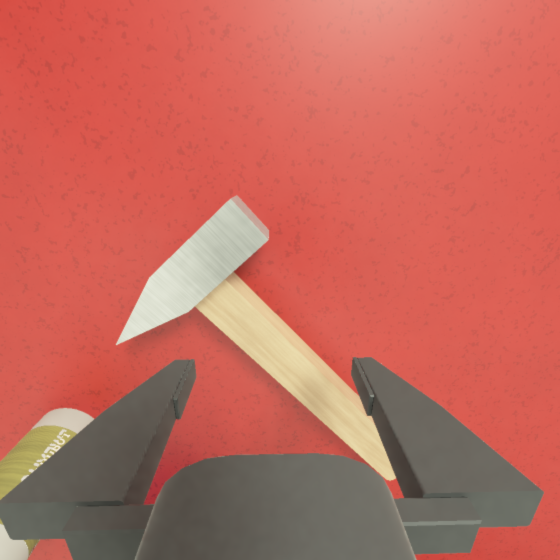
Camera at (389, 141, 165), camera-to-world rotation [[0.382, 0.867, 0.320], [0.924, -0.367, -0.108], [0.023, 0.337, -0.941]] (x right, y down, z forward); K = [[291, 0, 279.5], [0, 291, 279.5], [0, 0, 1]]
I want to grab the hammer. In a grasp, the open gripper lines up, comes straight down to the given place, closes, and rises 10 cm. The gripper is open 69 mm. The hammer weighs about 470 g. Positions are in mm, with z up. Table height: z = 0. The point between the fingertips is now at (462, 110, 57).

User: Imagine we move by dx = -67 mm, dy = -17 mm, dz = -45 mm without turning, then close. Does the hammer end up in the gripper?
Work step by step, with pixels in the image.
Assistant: Open fingertips: (127, 224) and (260, 224)
Their height above the table: 12 mm
Way in: a finger hits the hammer at (259, 238).
Answer: No.
